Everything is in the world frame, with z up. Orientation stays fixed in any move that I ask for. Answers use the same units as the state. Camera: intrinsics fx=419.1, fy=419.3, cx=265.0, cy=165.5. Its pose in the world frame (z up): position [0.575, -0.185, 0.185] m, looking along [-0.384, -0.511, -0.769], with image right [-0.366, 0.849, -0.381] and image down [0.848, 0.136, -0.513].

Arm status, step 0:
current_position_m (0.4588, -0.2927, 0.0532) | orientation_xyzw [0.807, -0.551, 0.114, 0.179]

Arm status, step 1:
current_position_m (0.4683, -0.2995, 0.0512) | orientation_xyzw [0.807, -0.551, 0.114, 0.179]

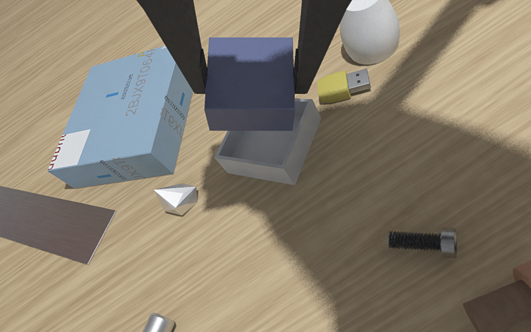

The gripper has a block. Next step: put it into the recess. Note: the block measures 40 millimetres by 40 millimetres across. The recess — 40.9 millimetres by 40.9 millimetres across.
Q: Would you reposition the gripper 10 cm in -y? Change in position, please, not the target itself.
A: (0.0000, -0.1000, 0.0000)
